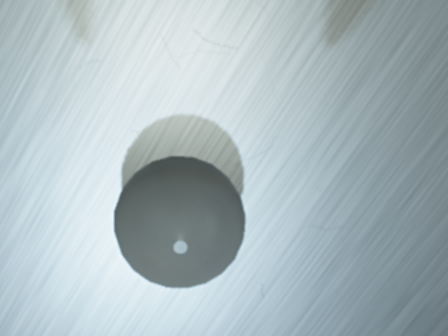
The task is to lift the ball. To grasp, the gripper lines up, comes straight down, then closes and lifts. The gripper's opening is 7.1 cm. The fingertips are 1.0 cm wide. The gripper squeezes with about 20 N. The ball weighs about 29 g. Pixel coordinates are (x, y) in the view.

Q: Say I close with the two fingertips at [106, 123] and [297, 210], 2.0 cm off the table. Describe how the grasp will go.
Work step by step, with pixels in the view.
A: Way in: clear.
The fingers overlap it by 1.8 cm from their tips.
They meet a corner or a slope.
That's too steep for friction to hold.
Answer: It slips out as the fingers close.
